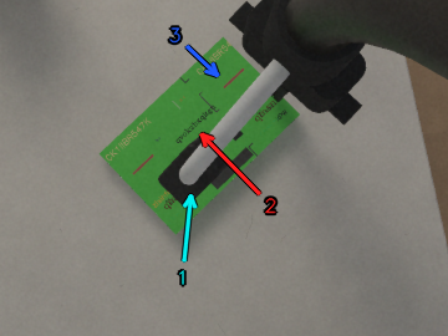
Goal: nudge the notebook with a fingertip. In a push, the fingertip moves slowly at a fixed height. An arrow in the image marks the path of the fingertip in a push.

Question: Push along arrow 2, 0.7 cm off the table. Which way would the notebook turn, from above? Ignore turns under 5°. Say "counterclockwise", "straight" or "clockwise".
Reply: straight
